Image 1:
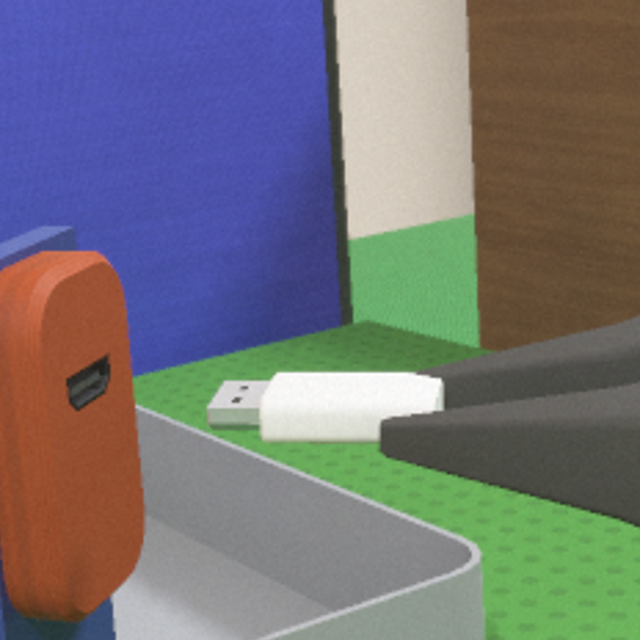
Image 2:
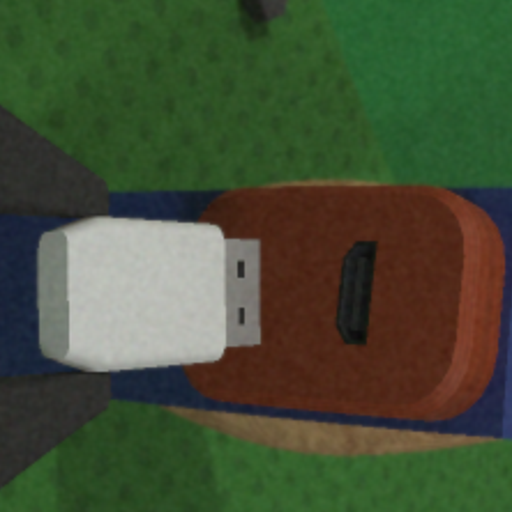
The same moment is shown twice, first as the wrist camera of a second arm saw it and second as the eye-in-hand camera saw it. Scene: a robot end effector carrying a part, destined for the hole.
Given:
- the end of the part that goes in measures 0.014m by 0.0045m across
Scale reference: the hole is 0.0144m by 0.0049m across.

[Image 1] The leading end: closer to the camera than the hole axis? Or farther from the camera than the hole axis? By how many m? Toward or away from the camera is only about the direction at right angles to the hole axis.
0.005 m farther

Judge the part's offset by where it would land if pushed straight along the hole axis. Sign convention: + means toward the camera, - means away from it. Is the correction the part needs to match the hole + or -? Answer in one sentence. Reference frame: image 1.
The correction is +.

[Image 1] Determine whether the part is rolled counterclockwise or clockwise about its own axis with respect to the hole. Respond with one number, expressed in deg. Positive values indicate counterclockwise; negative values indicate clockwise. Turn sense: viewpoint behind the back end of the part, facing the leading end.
2.0

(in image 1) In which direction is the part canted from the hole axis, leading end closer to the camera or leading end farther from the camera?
Closer

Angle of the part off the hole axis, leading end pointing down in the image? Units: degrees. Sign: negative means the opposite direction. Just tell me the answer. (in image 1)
2.1
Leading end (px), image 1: (215, 406)
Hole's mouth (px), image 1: (89, 384)
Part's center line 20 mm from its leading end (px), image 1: (336, 407)
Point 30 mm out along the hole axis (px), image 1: (257, 390)
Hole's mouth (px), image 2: (355, 292)
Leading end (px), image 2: (248, 292)
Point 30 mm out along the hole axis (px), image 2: (234, 255)
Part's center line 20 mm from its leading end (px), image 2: (150, 293)
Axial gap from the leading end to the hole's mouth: 0.021 m
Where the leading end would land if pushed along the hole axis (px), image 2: (331, 314)
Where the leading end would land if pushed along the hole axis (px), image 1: (101, 402)
